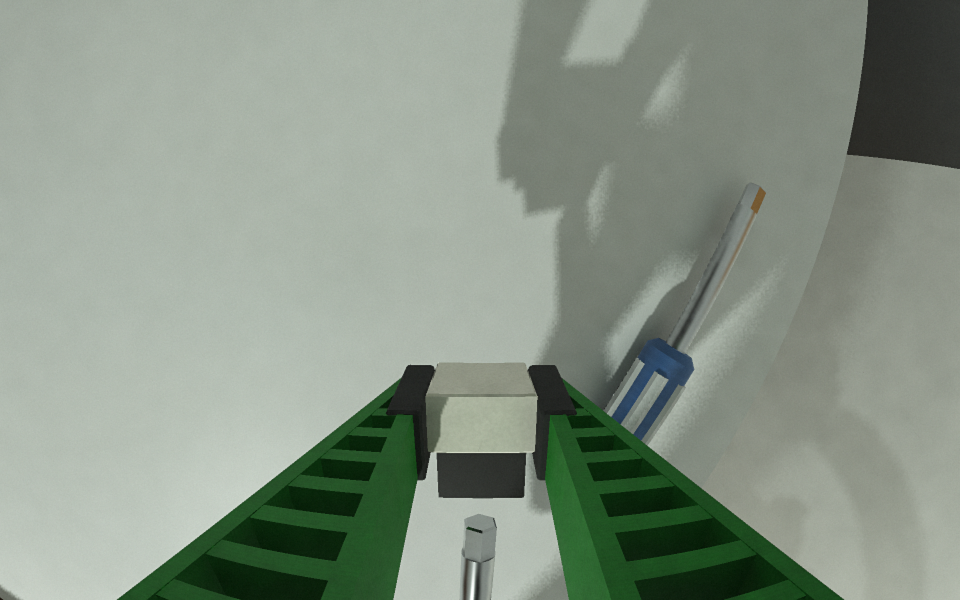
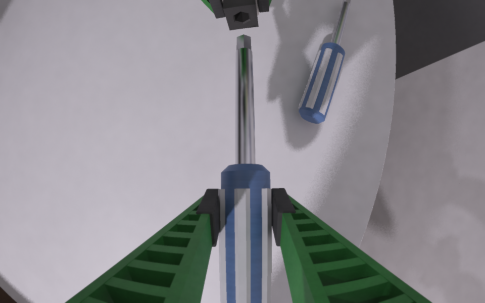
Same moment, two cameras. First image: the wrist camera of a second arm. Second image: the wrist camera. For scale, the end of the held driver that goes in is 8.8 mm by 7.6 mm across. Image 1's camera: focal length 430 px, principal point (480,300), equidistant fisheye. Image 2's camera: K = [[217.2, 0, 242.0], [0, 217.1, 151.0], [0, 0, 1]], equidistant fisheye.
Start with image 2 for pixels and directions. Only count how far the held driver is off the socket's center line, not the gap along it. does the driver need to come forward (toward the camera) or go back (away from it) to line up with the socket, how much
forward, 1.8 mm
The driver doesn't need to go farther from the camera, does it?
No, it doesn't.
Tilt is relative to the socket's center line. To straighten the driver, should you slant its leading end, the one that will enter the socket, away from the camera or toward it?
toward
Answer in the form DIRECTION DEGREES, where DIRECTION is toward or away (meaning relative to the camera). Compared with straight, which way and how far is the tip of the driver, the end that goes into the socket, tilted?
away 2
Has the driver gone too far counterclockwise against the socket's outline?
No
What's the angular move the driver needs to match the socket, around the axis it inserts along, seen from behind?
7 degrees counterclockwise
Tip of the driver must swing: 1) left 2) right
1
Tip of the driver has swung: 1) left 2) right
2
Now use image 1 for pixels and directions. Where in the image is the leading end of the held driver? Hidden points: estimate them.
(480,521)
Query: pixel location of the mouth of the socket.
(481,475)
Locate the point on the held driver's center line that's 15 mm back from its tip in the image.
(477,565)
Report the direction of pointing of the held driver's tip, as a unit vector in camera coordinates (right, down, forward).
[0.05, -0.99, -0.10]
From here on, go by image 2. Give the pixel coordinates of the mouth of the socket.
(241,18)
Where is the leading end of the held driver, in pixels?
(243,38)
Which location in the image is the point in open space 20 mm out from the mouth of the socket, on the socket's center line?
(244,43)
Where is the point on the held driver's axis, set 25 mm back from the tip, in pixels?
(244,76)
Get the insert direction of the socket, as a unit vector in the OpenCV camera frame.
[-0.06, -0.98, 0.17]
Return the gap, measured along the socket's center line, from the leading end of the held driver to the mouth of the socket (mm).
15.0
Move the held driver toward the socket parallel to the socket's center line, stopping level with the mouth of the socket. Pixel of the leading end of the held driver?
(242,20)
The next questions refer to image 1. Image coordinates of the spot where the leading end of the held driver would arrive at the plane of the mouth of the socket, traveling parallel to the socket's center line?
(480,471)
